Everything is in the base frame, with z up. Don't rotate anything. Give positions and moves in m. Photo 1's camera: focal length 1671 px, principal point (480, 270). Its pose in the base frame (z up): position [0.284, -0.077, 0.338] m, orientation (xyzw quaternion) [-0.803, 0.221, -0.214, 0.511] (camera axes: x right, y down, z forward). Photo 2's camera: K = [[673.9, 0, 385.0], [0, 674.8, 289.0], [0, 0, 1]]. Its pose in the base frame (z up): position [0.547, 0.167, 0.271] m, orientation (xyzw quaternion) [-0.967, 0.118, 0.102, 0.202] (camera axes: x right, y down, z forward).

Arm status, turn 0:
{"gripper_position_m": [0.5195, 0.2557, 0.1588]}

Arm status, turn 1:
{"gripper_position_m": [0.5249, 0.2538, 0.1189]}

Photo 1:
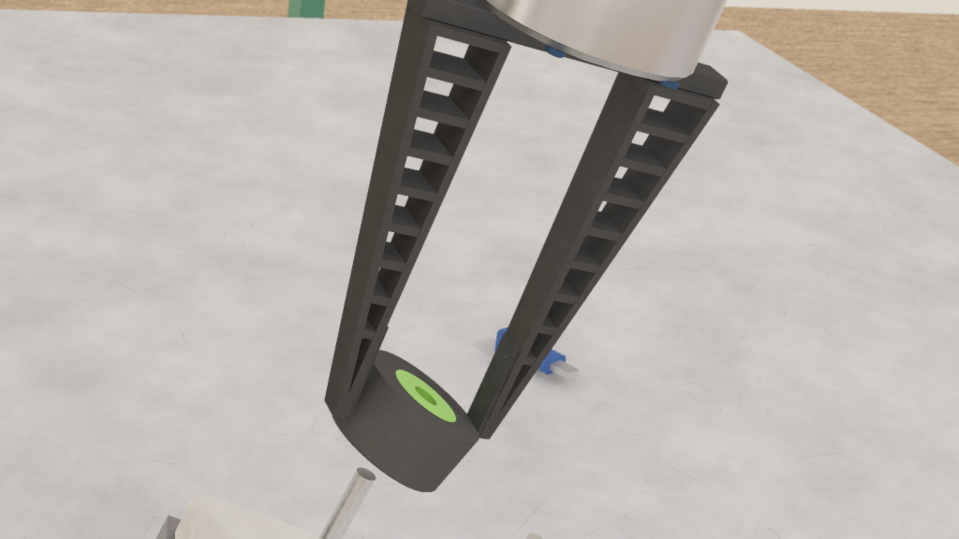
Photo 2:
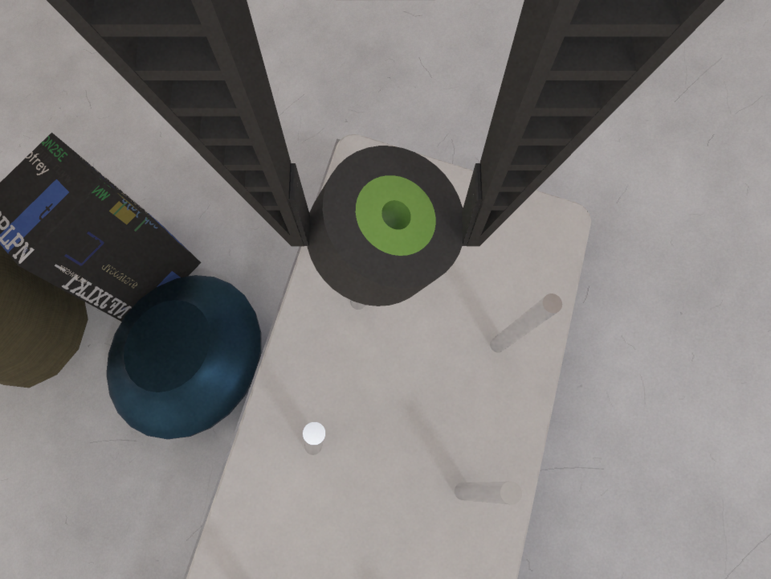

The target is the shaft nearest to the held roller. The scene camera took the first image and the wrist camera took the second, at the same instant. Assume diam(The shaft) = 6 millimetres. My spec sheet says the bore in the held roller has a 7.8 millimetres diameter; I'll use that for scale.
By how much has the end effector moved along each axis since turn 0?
[0.0054, -0.0019, -0.0399]
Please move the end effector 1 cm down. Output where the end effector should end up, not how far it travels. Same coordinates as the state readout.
[0.5249, 0.2538, 0.1089]
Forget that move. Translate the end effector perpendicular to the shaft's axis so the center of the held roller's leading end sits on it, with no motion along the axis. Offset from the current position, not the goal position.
[0.0011, 0.0014, -0.0001]
